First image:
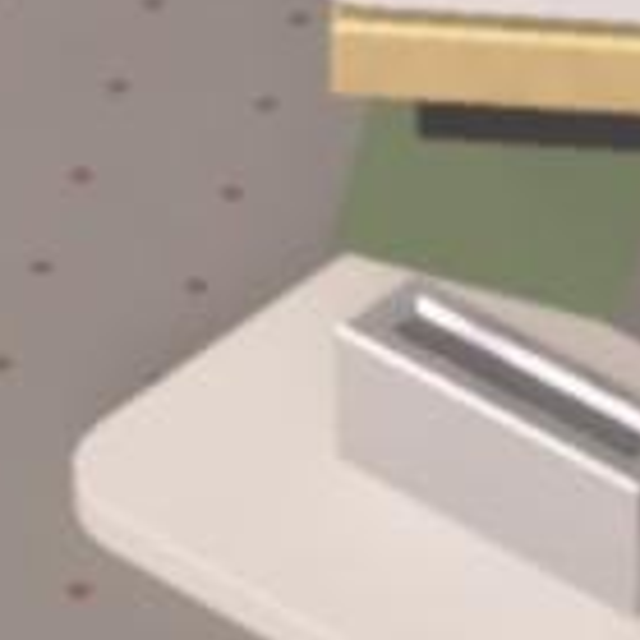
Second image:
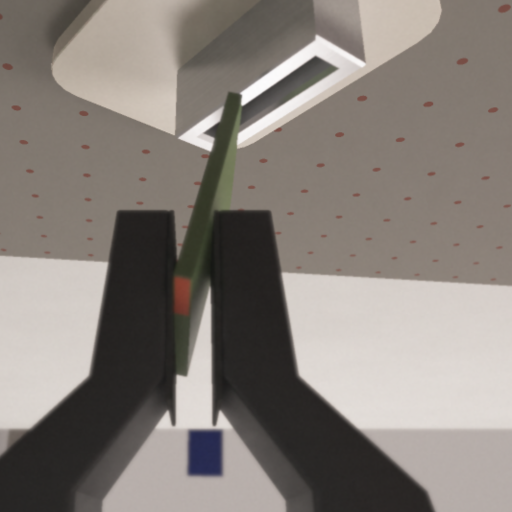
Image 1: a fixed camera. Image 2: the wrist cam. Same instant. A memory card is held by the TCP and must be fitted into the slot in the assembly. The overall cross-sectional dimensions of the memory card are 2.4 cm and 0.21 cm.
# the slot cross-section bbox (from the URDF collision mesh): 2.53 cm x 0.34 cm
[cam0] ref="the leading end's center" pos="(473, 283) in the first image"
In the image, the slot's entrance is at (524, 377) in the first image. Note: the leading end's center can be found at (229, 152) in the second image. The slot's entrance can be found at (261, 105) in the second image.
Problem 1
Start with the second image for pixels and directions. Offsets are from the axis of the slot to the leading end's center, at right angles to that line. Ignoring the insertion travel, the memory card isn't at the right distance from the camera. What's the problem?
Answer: It's too far from the camera.

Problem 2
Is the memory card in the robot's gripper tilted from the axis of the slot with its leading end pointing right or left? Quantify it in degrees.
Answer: right, 11°

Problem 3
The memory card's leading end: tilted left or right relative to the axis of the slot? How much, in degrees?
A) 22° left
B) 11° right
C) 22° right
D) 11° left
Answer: B

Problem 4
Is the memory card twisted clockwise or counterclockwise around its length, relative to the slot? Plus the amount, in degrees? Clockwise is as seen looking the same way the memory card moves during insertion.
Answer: counterclockwise, 37°

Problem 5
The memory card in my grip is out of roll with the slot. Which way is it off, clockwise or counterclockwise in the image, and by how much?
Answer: Counterclockwise, by 37°.

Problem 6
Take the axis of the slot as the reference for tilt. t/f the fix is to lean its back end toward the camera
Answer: false

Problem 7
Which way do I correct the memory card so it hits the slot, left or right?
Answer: right

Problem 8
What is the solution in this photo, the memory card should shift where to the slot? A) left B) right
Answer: B

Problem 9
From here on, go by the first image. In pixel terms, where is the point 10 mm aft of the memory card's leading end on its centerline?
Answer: (507, 175)

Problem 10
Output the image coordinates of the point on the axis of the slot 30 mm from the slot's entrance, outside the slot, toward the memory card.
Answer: (526, 74)

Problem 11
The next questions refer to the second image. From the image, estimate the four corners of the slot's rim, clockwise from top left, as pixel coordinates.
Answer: (201, 136), (315, 59), (332, 69), (218, 143)

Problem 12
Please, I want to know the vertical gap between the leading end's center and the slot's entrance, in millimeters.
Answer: 5.8 mm

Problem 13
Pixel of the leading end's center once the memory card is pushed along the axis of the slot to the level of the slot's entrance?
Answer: (229, 121)

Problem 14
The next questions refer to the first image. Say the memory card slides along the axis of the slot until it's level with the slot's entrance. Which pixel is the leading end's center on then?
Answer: (473, 339)
